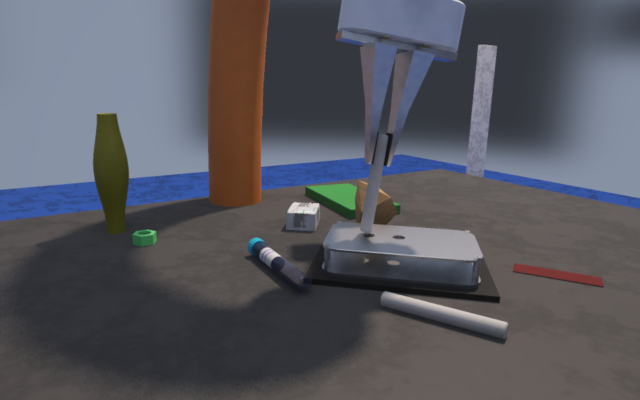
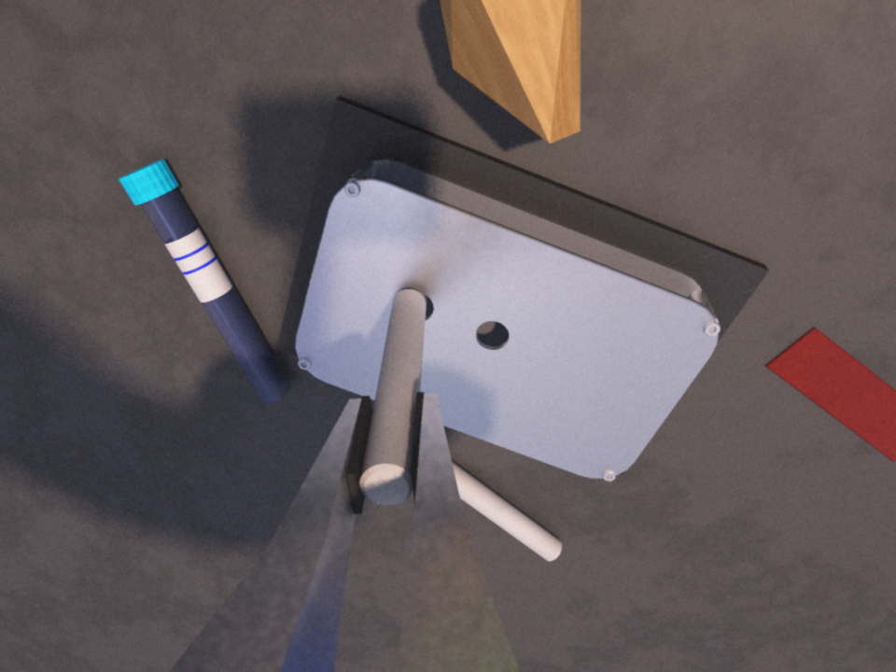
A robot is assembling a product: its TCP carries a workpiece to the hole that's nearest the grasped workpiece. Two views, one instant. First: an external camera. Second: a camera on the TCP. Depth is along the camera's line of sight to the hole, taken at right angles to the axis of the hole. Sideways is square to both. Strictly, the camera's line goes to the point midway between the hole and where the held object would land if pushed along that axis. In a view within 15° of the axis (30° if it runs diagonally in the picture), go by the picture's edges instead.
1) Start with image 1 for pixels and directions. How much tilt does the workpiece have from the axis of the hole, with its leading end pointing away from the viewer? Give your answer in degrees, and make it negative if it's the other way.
-5
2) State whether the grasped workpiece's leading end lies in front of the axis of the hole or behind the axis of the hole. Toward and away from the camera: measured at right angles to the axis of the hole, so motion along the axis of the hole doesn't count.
behind
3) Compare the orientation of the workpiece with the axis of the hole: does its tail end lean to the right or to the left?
right
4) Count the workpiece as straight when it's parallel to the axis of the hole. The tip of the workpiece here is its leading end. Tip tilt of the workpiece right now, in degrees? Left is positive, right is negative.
+7°
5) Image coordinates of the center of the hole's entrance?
(368, 235)
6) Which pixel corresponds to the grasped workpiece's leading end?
(365, 231)
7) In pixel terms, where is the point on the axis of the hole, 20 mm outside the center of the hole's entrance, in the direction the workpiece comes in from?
(369, 212)
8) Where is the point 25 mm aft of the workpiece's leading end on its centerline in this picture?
(370, 203)
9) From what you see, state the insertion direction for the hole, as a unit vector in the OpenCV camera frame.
[-0.02, 0.97, 0.24]
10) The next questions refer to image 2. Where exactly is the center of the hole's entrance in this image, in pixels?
(417, 307)
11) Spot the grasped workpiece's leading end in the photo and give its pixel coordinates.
(409, 303)
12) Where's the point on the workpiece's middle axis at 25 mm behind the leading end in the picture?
(404, 341)
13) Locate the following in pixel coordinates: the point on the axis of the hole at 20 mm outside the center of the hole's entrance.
(404, 339)
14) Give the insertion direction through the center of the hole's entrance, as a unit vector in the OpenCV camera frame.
[0.14, -0.51, 0.85]
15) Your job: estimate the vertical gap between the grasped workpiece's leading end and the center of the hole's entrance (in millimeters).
2.6
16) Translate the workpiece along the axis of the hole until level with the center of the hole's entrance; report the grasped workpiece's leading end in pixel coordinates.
(411, 299)
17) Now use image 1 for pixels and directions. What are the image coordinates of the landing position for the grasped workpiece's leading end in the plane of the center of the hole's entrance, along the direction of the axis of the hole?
(365, 234)
